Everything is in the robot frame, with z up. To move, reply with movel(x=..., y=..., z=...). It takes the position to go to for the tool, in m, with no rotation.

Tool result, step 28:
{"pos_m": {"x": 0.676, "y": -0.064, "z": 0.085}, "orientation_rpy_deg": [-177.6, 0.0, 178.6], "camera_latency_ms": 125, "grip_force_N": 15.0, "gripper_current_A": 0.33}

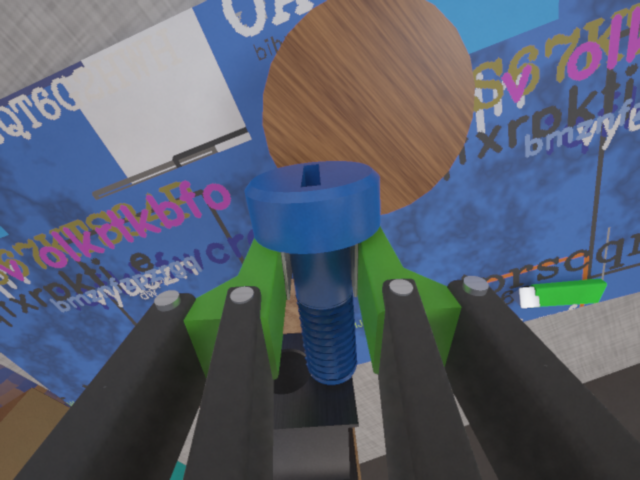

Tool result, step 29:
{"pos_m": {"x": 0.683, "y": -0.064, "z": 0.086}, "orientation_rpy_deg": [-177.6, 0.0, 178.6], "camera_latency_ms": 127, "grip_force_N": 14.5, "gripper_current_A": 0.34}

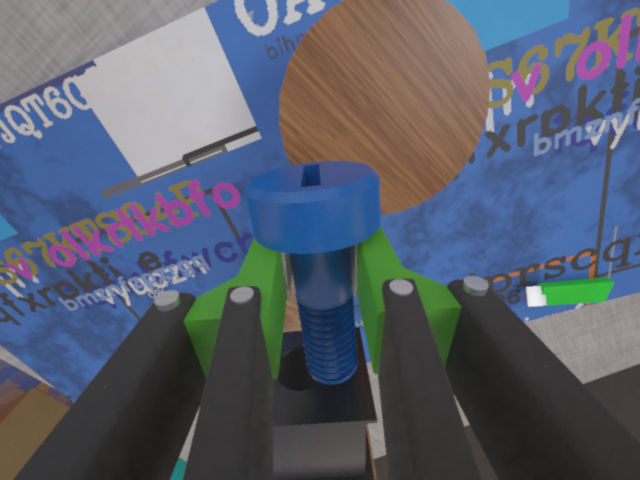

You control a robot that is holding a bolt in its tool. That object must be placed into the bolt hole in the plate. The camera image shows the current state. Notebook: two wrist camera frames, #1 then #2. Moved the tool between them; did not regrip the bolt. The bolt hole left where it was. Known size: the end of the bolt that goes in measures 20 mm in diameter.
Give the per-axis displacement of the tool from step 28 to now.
{"x": 0.007, "y": 0.000, "z": 0.001}
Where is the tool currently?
{"x": 0.683, "y": -0.064, "z": 0.086}
